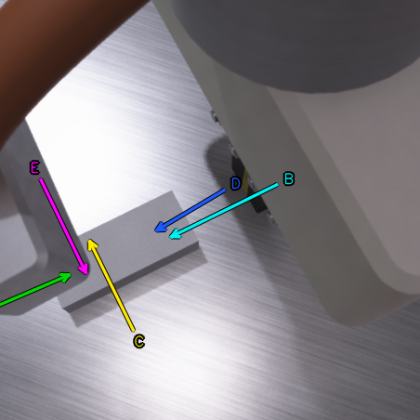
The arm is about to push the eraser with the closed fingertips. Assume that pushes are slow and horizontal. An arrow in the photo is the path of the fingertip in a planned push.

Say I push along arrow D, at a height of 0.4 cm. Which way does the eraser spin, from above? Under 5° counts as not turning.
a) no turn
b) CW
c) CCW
a
